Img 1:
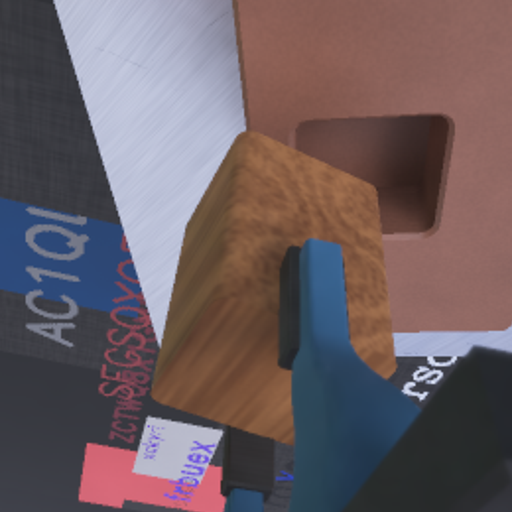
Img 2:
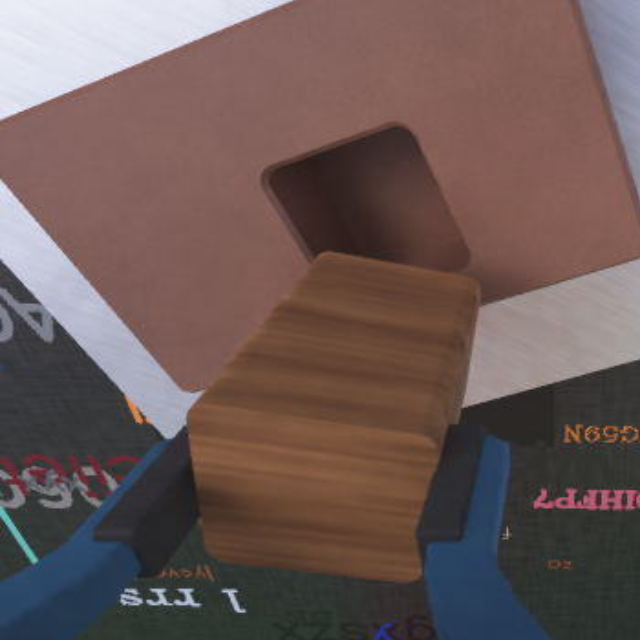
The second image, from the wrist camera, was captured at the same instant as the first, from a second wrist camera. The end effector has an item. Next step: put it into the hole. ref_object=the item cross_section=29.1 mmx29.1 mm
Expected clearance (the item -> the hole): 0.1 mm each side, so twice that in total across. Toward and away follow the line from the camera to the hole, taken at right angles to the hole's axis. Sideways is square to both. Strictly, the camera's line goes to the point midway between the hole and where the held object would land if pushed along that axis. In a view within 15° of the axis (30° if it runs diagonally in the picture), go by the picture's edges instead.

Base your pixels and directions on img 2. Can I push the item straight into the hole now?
No. Twist the item 31° counterclockwise, as seen from its back end. Move the item 14.0 mm left and 11.8 mm closer to the camera. Then slide it straight in.
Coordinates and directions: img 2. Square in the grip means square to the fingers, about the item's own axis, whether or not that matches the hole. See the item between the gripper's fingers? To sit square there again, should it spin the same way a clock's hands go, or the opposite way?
It should spin the opposite way to a clock's hands, by 13°.
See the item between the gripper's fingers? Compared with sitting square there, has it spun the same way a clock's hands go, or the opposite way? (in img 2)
It has spun the same way as a clock's hands, by 13°.
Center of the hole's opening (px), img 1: [368, 184]
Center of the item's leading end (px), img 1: [277, 213]
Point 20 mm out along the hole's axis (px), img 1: [376, 250]
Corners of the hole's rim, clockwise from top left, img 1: [293, 125], [451, 116], [433, 235], [298, 239]
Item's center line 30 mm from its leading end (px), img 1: [269, 332]
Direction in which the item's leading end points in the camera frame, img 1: [0.09, -0.72, 0.69]
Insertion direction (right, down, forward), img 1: [0.07, -0.71, 0.70]
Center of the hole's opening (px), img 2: [371, 223]
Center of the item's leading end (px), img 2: [395, 331]
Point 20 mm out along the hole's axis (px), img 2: [332, 271]
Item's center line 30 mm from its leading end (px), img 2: [341, 448]
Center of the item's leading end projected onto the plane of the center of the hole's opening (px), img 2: [409, 304]
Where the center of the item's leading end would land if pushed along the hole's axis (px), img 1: [278, 182]
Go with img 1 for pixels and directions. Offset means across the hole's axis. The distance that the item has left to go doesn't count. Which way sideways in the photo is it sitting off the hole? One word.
left
